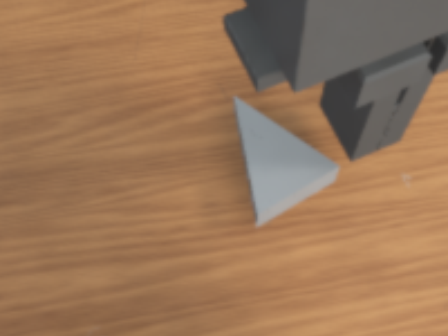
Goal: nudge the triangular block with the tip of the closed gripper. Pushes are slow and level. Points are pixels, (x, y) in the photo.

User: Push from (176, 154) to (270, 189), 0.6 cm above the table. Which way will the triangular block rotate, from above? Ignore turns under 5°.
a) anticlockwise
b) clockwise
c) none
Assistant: a
